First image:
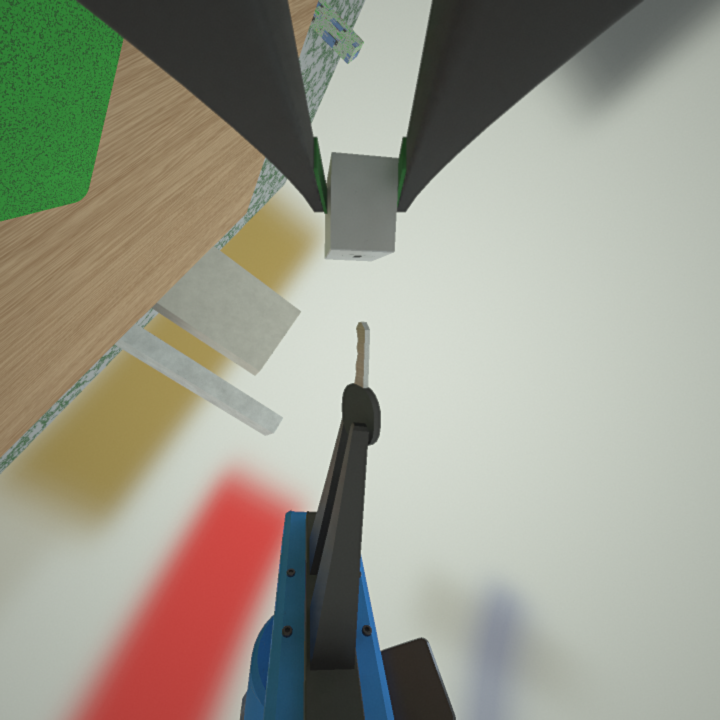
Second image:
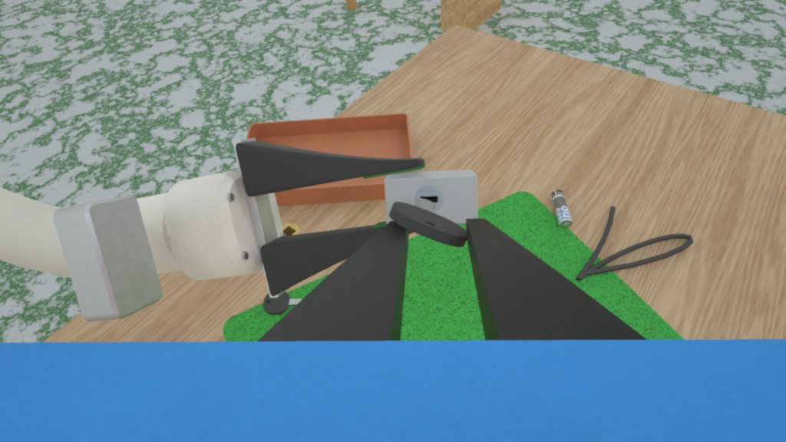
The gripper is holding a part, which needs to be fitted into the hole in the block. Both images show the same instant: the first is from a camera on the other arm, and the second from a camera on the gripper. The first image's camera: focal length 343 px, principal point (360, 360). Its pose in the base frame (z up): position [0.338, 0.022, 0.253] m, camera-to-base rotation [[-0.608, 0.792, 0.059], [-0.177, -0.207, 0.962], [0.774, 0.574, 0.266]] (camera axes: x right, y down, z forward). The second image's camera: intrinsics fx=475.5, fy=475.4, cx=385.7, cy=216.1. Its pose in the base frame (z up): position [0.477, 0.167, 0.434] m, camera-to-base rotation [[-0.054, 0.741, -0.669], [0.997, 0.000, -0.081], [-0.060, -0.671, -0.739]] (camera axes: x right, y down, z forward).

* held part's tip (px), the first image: (362, 322)
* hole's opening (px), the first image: (357, 256)
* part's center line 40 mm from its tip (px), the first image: (360, 409)
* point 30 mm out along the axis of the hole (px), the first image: (355, 327)
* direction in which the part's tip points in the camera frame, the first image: [0.03, -0.98, -0.21]
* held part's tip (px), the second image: (427, 203)
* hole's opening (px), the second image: (428, 199)
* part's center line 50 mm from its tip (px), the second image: (428, 228)
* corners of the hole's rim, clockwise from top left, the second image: (419, 196), (437, 195), (437, 202), (419, 203)
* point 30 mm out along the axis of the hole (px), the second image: (429, 210)
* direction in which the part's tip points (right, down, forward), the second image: [0.08, -0.19, 0.98]
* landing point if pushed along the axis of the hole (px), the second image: (427, 193)
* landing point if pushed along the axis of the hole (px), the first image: (364, 256)
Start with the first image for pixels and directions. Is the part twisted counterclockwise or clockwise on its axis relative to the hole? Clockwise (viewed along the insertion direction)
clockwise
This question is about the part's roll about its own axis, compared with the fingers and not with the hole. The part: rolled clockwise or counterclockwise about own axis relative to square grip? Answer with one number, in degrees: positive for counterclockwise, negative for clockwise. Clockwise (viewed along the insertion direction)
-24
